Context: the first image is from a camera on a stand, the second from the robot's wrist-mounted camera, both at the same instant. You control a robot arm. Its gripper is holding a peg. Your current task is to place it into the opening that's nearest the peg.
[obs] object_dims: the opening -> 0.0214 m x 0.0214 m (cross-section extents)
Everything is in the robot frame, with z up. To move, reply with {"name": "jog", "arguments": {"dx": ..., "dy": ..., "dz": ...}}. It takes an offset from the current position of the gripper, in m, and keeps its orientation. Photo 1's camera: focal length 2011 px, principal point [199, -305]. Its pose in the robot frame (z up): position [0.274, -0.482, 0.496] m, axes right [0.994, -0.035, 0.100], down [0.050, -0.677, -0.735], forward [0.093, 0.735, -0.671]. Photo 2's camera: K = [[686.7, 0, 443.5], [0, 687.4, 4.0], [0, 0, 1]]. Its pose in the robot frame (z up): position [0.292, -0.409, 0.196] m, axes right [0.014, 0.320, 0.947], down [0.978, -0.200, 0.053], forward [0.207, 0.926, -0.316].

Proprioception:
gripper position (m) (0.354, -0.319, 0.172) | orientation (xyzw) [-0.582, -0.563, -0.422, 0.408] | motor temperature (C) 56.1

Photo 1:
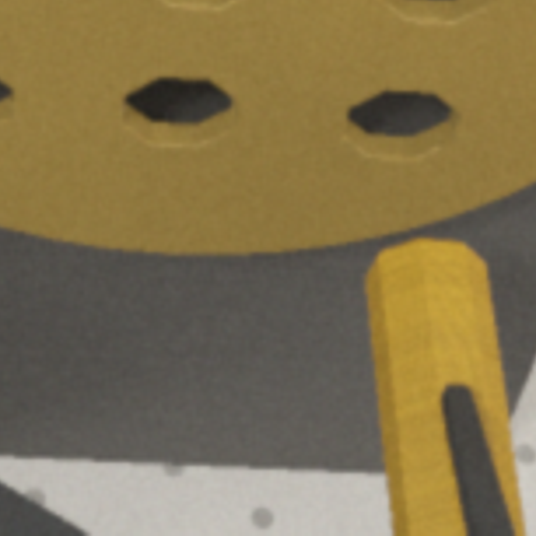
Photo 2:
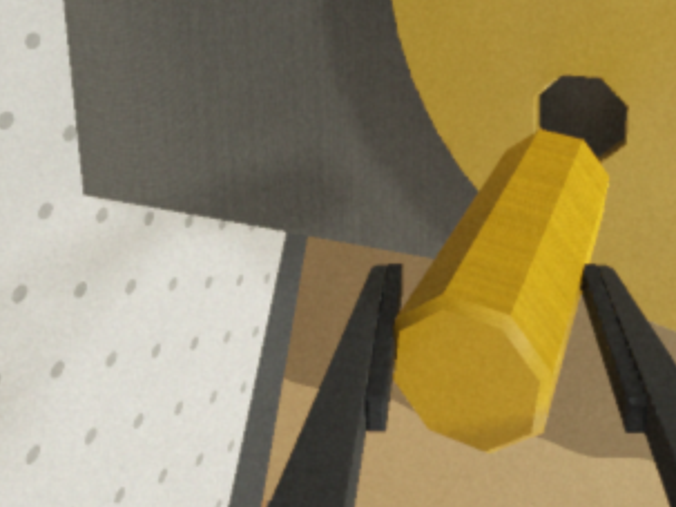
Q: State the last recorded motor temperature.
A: 56.1 C
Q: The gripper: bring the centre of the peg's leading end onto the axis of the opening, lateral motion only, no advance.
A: {"name": "jog", "arguments": {"dx": -0.002, "dy": 0.000, "dz": 0.001}}
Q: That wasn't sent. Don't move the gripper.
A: {"name": "jog", "arguments": {"dx": 0.000, "dy": 0.000, "dz": 0.000}}
